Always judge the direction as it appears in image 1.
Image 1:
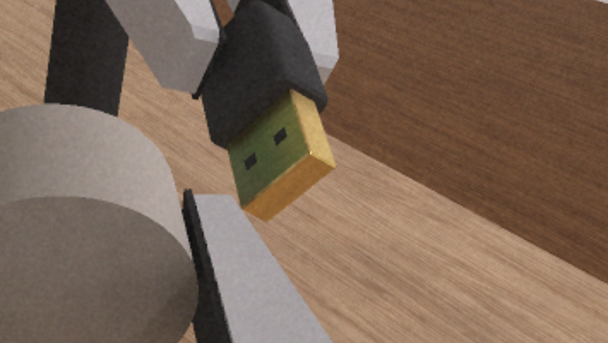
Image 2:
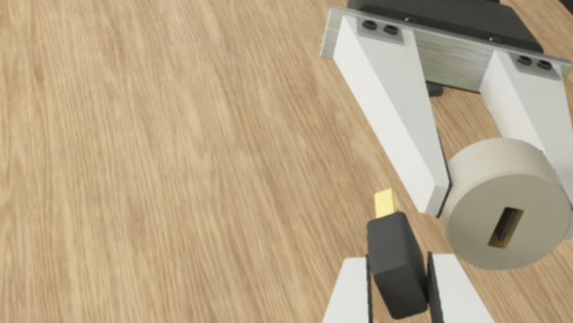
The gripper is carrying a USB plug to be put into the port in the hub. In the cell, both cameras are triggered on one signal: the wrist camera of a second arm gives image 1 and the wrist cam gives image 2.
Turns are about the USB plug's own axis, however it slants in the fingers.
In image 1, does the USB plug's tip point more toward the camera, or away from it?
Toward

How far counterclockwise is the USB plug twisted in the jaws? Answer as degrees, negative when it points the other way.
-19

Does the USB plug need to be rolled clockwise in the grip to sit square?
No
